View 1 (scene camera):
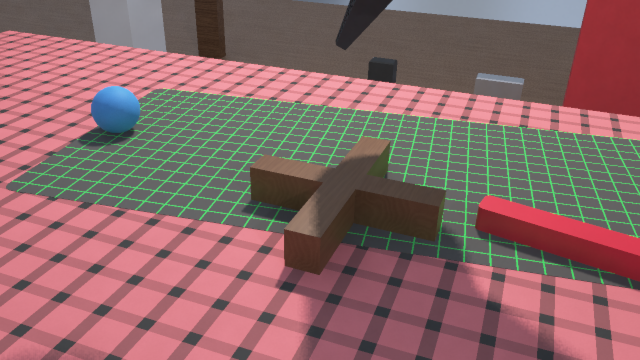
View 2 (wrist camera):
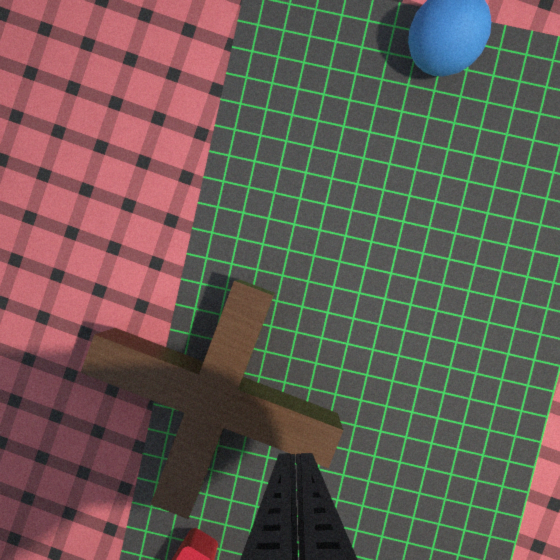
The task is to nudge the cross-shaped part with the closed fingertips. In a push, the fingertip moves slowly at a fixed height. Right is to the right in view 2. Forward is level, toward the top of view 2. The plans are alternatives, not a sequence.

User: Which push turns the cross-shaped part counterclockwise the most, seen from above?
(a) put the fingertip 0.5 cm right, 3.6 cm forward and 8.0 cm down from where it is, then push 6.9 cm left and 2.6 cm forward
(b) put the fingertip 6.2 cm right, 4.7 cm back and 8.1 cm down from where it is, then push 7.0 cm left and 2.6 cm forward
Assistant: (a)

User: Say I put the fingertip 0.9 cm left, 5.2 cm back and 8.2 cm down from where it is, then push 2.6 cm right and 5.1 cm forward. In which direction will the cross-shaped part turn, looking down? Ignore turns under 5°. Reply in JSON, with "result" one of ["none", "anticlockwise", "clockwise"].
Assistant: {"result": "anticlockwise"}

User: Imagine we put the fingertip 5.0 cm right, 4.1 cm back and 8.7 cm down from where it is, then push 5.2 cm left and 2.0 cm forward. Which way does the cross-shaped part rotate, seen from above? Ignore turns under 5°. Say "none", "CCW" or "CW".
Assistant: none

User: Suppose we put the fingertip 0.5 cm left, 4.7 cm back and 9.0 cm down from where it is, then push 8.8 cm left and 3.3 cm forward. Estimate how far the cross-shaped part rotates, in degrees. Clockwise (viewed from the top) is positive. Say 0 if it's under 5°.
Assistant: 45

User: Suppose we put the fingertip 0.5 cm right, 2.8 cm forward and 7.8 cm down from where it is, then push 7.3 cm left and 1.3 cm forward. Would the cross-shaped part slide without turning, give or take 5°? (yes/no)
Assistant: no

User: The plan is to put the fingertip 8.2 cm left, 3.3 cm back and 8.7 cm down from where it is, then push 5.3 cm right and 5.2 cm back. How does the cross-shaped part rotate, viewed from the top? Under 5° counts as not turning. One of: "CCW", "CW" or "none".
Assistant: CCW

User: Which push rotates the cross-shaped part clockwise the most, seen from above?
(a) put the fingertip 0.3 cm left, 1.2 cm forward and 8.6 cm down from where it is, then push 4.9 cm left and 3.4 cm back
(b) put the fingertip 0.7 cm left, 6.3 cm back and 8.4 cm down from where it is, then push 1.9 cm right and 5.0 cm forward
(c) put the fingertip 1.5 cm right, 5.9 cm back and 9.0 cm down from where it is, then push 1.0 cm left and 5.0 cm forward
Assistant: (a)

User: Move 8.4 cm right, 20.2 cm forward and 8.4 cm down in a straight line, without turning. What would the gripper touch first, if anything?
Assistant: The ball

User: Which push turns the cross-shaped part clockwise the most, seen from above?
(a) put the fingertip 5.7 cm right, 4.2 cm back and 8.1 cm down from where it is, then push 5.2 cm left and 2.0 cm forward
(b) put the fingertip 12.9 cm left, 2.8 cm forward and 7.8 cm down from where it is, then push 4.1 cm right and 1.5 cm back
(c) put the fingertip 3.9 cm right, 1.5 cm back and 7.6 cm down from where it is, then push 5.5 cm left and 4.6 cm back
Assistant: (c)

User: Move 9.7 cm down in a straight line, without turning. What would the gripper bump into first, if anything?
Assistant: The cross-shaped part
